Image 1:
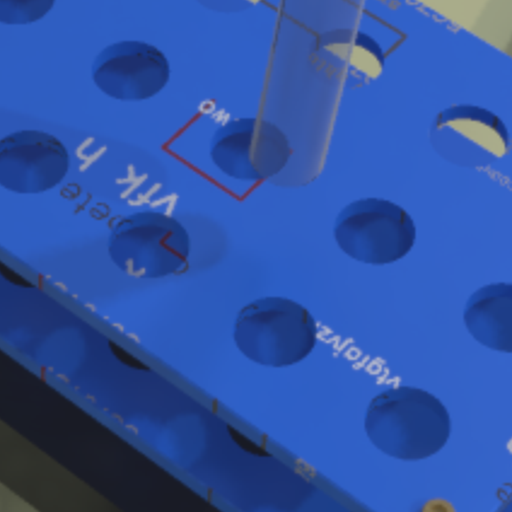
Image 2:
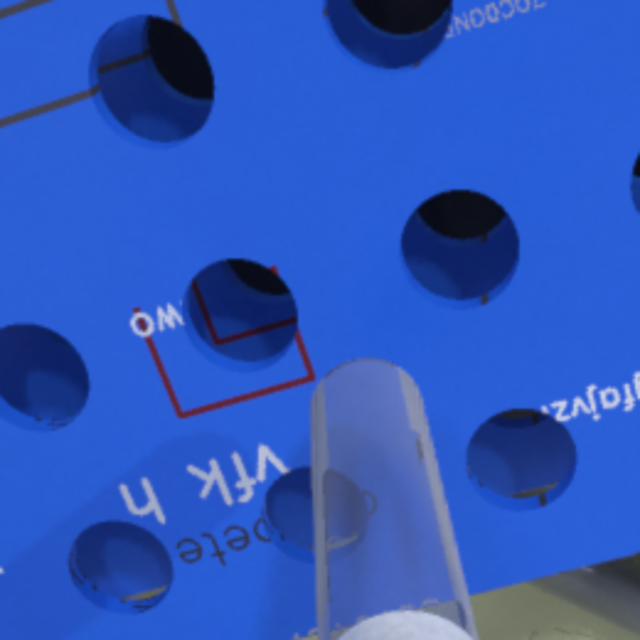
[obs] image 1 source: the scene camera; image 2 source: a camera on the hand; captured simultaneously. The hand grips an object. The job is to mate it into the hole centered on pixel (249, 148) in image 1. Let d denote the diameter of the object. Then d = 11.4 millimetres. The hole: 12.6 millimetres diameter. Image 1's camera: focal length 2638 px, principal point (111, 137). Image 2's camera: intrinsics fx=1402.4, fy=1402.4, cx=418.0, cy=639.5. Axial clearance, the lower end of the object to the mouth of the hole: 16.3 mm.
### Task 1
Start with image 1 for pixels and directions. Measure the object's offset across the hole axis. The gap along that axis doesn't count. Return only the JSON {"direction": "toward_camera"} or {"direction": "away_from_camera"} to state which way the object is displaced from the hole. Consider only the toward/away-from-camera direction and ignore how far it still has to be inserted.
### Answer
{"direction": "toward_camera"}
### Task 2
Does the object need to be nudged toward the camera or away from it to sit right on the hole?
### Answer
Away from it
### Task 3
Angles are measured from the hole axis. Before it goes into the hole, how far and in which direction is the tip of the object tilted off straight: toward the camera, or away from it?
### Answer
5° away from the camera
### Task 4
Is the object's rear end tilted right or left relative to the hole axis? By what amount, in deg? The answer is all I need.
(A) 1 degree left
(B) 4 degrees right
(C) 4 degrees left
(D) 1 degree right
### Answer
B
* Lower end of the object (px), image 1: (286, 158)
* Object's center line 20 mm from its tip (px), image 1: (303, 84)
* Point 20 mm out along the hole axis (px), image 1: (255, 67)
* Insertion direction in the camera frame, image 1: [0.00, 0.62, 0.78]
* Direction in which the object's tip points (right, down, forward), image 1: [-0.07, 0.54, 0.84]
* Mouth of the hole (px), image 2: (239, 316)
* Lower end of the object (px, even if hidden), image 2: (366, 409)
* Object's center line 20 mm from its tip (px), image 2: (377, 493)
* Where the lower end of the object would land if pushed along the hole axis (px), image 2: (376, 355)
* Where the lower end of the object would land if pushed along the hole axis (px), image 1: (280, 223)
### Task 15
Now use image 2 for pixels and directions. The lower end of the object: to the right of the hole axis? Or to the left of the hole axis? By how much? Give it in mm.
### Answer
Right, 15.3 mm
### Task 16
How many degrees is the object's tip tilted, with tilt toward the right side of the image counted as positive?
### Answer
-6°
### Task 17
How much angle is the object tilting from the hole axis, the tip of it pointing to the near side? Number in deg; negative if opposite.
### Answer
-2
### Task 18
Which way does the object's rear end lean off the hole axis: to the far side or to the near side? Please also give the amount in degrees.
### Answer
Near side, 2 degrees
